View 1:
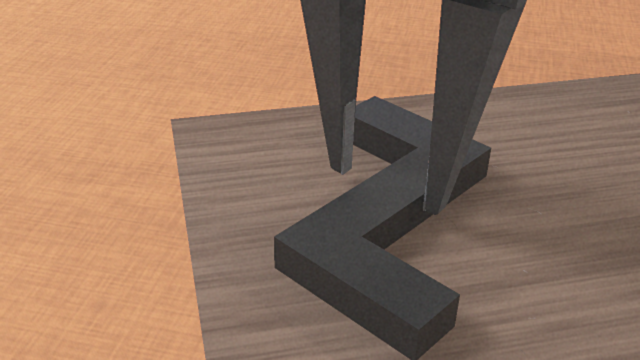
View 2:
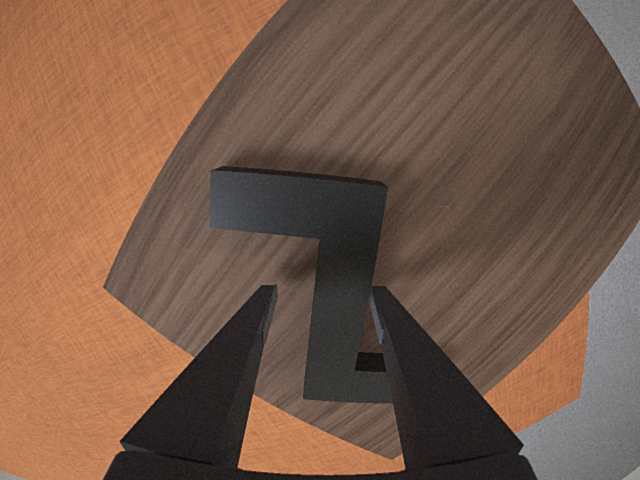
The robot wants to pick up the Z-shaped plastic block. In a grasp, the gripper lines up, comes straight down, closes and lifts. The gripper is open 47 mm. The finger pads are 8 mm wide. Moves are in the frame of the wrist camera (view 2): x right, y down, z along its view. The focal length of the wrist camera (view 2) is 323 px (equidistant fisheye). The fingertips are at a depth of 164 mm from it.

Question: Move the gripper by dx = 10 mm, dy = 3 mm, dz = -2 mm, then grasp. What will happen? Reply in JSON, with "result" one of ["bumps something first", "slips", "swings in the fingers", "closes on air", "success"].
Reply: {"result": "success"}
